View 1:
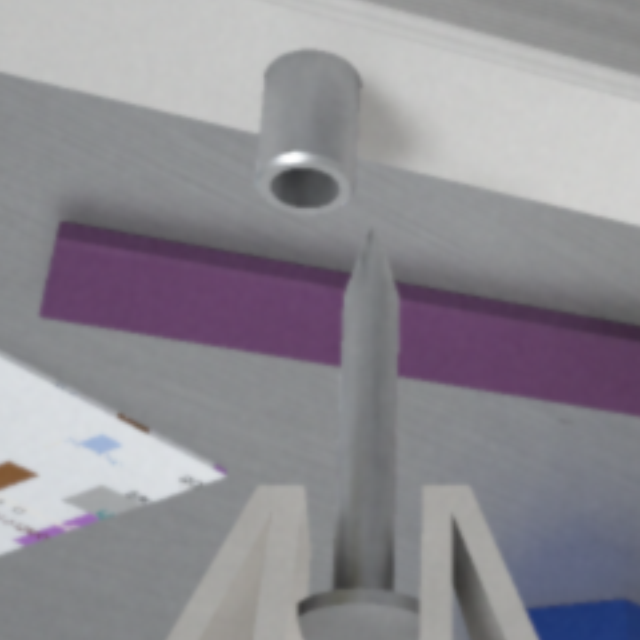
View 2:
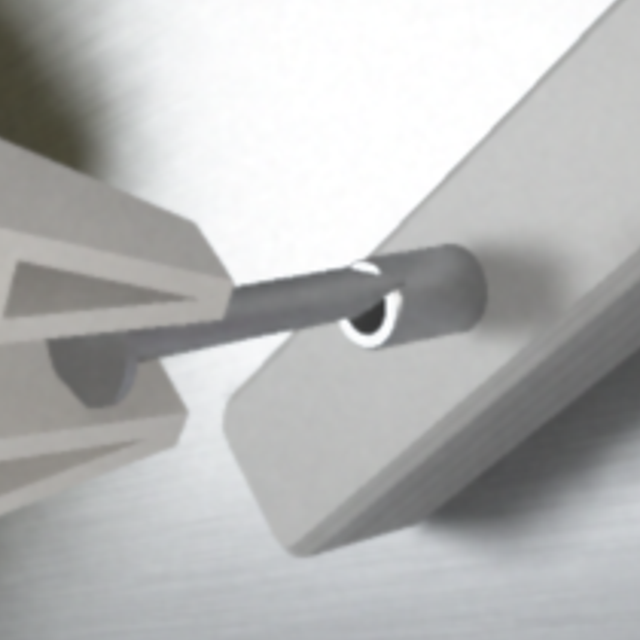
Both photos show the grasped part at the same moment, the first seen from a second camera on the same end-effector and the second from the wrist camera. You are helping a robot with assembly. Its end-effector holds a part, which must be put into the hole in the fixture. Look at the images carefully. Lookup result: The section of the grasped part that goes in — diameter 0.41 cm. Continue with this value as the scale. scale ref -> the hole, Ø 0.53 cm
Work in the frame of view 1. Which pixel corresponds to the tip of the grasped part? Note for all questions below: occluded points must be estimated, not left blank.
(373, 229)
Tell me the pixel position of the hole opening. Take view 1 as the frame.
(305, 188)
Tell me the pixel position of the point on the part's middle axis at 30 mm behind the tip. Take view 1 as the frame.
(362, 609)
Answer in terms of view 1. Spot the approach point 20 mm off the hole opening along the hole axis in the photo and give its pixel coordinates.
(288, 425)
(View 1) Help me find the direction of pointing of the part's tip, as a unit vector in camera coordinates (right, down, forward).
[-0.01, -0.82, 0.57]
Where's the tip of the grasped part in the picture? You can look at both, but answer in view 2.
(402, 281)
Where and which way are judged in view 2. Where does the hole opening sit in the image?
(364, 304)
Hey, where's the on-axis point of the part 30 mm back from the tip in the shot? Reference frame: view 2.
(99, 340)
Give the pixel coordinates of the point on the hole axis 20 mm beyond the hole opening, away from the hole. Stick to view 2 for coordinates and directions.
(172, 339)
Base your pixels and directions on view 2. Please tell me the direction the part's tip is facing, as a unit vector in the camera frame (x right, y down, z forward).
[0.77, -0.15, 0.62]
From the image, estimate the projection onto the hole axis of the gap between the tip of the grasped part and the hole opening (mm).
1.3 mm
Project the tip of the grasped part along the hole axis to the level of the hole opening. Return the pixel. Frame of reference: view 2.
(414, 279)
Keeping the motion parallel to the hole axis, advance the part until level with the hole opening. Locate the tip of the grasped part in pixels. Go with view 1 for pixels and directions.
(373, 216)
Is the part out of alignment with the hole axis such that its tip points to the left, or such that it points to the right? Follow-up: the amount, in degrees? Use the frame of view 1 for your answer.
0°
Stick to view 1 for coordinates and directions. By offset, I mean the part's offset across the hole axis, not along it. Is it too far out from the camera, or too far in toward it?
Too far out from the camera, 3.2 mm.
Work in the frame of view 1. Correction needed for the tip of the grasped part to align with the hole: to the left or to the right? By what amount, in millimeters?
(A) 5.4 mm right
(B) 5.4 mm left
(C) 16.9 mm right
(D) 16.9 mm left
B
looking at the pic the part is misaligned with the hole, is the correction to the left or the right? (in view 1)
to the left
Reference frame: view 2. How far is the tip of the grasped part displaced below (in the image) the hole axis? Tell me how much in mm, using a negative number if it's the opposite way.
-1.3
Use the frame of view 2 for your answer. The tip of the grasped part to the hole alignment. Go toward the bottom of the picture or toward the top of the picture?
Down
